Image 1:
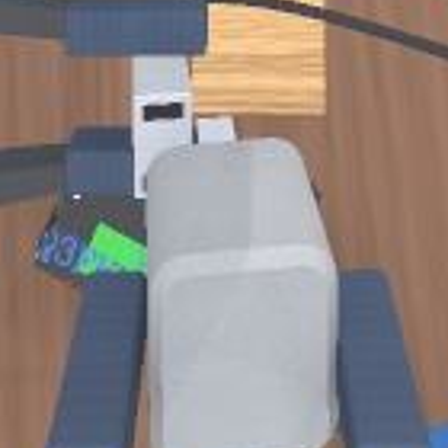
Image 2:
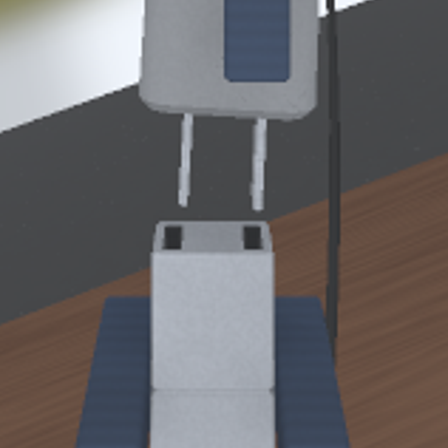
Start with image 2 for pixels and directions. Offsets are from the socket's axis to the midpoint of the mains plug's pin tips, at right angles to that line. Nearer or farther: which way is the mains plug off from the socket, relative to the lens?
Farther

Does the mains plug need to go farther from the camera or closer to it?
Closer to the camera, by 9.3 mm.

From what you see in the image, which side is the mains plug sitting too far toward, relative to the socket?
The right

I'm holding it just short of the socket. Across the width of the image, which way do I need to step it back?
To the left.

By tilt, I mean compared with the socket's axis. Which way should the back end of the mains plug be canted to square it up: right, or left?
It should be canted left.
